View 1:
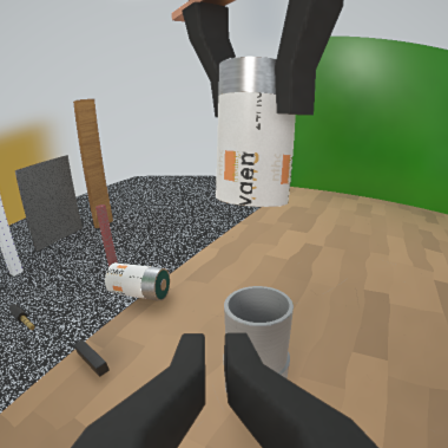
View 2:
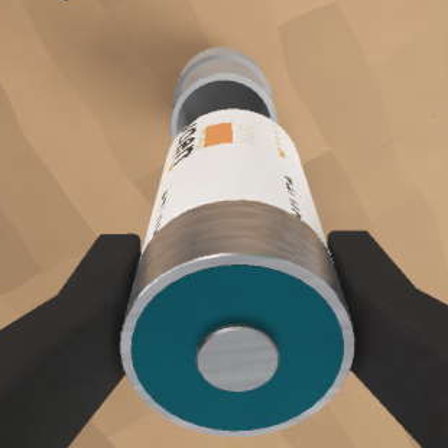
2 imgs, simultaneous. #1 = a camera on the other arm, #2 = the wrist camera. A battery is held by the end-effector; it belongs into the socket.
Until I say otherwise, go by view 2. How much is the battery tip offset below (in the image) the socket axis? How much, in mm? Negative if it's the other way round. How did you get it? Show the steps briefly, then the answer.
Tip at (232, 172), socket at (224, 127)
Gap along the axis ≈ 58.1 mm
Pushed straight in, it lands at (227, 118)
Its miss has a component of 9.6 px toward the top of the picture
Scale that way ≈ 2.77 px/mm
Offset = 9.6 / 2.77 = 3.5 mm
Answer: -3.5

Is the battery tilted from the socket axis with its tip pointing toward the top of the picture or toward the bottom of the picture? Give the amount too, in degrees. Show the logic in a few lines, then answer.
Tip at (232, 172)
50 mm back along its center line: (236, 303)
If it were straight, that would be at (242, 279)
The difference has a component of 25.5 px toward the bottom of the picture
At about 5.57 px/mm, that's 25.5 / 5.57 = 4.6 mm
Its rear end leans asin(4.6 / 50) = 5° that way, so its tip points toward the top of the picture
Answer: 5° up
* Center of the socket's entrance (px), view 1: (258, 303)
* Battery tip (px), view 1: (252, 198)
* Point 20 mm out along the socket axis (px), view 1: (259, 271)
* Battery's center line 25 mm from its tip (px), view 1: (255, 144)
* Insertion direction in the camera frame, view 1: [0.06, 0.85, 0.53]
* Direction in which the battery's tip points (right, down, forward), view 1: [-0.02, 0.87, 0.50]
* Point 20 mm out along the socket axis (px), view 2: (224, 143)
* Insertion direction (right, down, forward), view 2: [-0.03, -0.31, 0.95]
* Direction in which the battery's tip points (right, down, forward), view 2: [-0.01, -0.39, 0.92]
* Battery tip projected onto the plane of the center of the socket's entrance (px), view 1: (252, 305)
